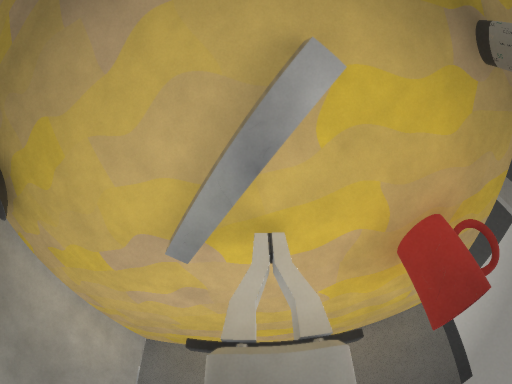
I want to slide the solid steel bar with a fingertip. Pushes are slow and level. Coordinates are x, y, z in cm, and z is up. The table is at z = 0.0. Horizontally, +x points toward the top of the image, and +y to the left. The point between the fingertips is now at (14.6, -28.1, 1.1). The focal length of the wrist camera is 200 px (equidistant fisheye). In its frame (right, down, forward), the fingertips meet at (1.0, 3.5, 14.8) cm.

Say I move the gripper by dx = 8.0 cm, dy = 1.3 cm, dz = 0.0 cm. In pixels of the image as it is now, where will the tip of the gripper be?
(249, 134)

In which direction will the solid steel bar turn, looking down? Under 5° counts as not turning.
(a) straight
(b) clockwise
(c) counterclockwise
c

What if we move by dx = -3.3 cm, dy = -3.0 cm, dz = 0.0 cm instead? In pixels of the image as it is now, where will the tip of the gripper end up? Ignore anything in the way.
(300, 262)

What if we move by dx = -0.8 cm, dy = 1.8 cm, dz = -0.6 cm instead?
(246, 239)

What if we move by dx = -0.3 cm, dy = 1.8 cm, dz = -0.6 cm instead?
(245, 235)

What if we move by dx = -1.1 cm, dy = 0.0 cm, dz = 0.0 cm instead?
(268, 248)

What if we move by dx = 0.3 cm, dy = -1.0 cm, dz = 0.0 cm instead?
(282, 236)
